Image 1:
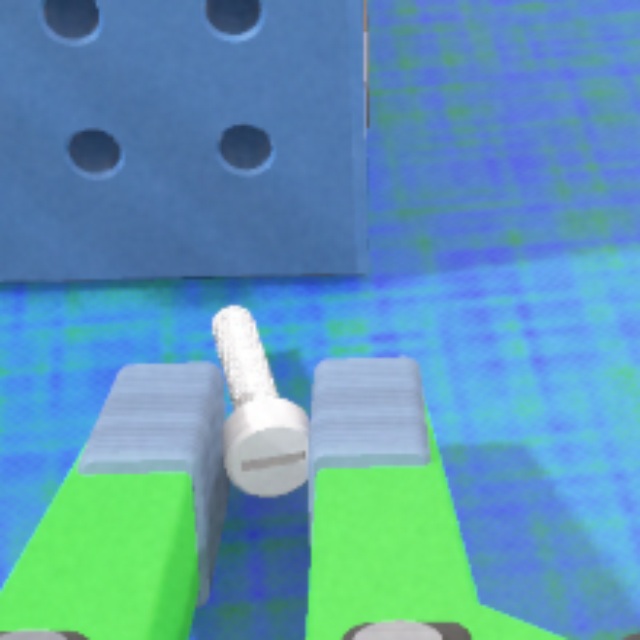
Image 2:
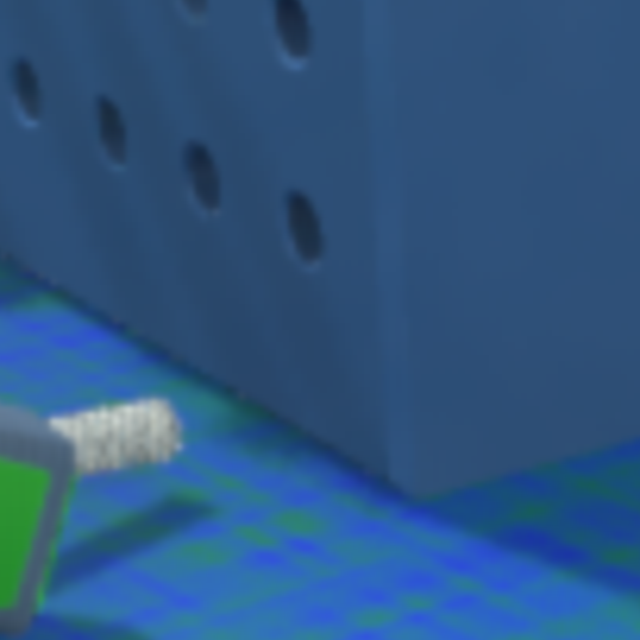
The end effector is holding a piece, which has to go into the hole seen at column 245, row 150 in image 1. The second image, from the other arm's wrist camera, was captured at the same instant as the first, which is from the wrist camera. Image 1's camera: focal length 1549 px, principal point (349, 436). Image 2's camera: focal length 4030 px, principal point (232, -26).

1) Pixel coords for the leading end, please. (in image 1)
(232, 324)

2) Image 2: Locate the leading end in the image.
(161, 429)

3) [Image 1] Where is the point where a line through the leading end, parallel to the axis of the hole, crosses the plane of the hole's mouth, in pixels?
(238, 255)

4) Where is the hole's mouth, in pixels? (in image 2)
(300, 230)

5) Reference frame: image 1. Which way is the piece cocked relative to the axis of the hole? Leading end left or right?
left

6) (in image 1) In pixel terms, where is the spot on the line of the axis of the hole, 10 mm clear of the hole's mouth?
(239, 215)

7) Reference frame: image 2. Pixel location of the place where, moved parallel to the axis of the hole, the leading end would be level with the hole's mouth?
(299, 393)

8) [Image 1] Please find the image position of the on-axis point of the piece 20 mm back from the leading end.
(269, 448)

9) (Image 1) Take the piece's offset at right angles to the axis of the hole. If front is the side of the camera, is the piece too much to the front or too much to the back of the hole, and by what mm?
Too much to the back, 11.9 mm.

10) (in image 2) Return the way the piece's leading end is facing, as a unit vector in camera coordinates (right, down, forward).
[0.75, -0.07, 0.66]

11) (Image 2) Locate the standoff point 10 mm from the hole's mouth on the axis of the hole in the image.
(167, 262)

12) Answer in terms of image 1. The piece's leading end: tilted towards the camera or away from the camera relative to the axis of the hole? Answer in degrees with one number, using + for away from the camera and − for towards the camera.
10

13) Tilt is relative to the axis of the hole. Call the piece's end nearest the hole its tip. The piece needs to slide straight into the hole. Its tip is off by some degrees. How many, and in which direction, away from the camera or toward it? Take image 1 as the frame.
10 degrees, away from the camera.
